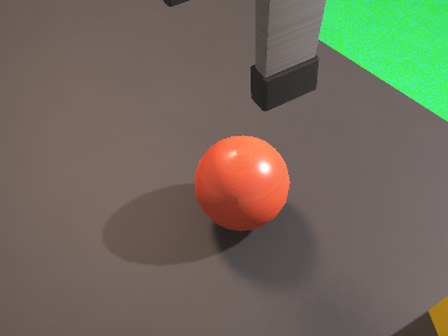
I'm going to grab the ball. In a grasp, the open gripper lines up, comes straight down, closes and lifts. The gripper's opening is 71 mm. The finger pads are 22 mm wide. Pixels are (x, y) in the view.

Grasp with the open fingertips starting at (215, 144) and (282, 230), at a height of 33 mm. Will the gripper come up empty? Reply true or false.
false
